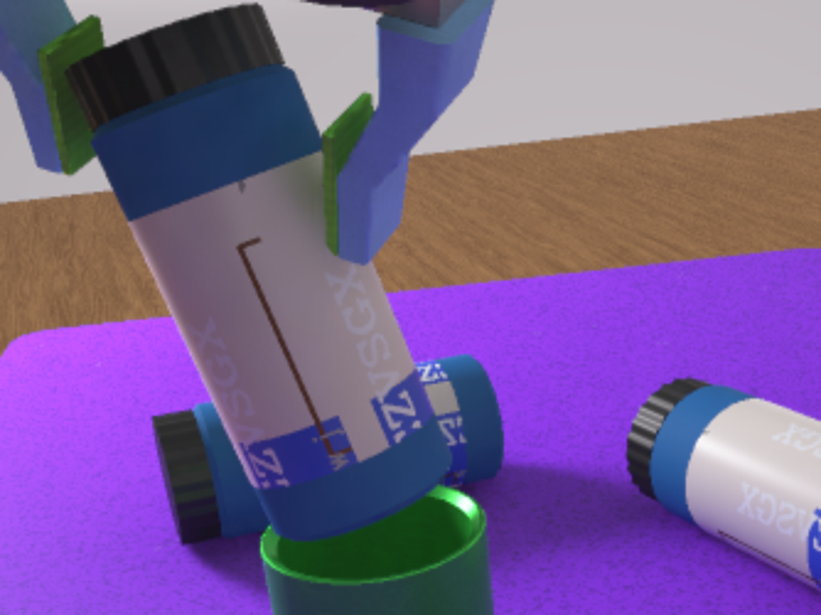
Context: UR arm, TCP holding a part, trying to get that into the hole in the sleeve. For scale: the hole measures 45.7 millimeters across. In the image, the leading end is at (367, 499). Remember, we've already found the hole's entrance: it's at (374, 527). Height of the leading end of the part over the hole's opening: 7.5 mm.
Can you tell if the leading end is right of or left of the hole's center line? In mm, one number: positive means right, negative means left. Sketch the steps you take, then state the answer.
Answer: Leading end at (367, 499), hole at (374, 527)
Gap along the axis ≈ 7.5 mm
Pushed straight in, it lands at (371, 528)
Its miss has a component of 3.0 px left
Scale that way ≈ 4.33 px/mm
Offset = 3.0 / 4.33 = 0.7 mm
Final answer: -0.7
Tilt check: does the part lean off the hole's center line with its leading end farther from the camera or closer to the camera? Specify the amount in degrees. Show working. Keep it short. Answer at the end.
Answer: If it were straight, the part would be seen about 66° from end-on
It's seen about 75° from end-on
Its rear end leans 75 - 66 = 9° farther from the camera, so its leading end points closer to the camera
Final answer: closer, 9°
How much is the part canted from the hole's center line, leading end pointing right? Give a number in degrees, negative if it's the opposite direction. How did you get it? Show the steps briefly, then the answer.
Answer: Leading end at (367, 499)
50 mm back along its center line: (278, 297)
If it were straight, that would be at (338, 289)
The difference has a component of 61.3 px left
At about 4.71 px/mm, that's 61.3 / 4.71 = 13.0 mm
Its rear end leans asin(13.0 / 50) = 15° that way, so its leading end points right
Final answer: 15
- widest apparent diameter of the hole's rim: 197 px
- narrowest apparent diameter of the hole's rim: 84 px
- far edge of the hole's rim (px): (368, 488)
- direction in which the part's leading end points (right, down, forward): [0.33, 0.89, 0.32]
